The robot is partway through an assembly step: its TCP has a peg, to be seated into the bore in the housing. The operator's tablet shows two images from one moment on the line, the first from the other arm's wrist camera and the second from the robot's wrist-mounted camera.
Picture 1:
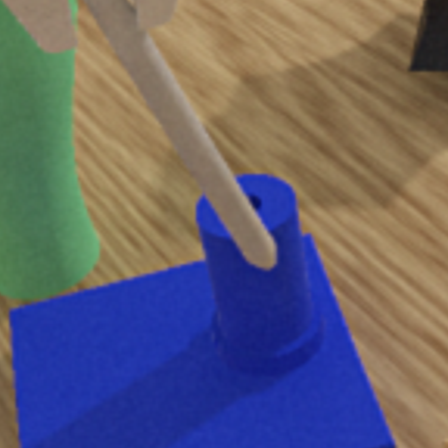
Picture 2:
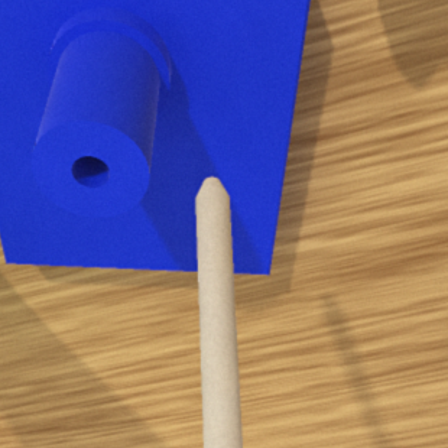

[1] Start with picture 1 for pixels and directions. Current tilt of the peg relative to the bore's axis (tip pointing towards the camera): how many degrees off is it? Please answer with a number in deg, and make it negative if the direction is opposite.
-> -5
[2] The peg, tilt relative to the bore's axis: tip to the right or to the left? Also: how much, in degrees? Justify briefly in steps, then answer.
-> Tip at [268, 263]
50 mm back along its center line: [138, 54]
If it were straight, that would be at [228, 11]
The difference has a component of 94.3 px to the left
At about 6.65 px/mm, that's 94.3 / 6.65 = 14.2 mm
Its rear end leans asin(14.2 / 50) = 16° that way, so its tip points to the right
So: right, 16°
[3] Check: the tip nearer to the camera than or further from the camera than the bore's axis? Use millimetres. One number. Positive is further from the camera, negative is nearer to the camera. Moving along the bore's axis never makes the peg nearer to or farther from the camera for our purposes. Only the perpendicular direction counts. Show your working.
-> Picture 1: tip at [268, 263], bore at [245, 204]
Picture 2: tip at [211, 182], bore at [90, 172]
Let g be the gap along the axis, d the offset away from picture 1's camera, and s the offset to the right in picture 1
s ≈ 2.2 mm
In picture 1 it looks -10.8 mm out along the axis: 0.8 g + 0.6 d = -10.8
In picture 2 it looks 19.6 mm across the axis (right is positive): -0.99 d - 0.15 s = 19.6
Solving: g = 1.6 mm, d = -20.1 mm
So: -20.1
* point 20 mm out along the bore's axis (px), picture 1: [230, 117]
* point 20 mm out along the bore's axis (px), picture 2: [74, 253]
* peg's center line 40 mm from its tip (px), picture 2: [221, 411]
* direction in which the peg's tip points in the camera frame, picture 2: [-0.04, -0.92, 0.40]
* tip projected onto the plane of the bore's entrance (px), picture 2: [212, 175]
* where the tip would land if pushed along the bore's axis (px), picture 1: [269, 270]
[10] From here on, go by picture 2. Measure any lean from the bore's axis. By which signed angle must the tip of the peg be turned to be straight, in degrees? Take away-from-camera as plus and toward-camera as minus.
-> +16°
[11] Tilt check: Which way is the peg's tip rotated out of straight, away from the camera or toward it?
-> The tip is rotated 16° toward the camera.
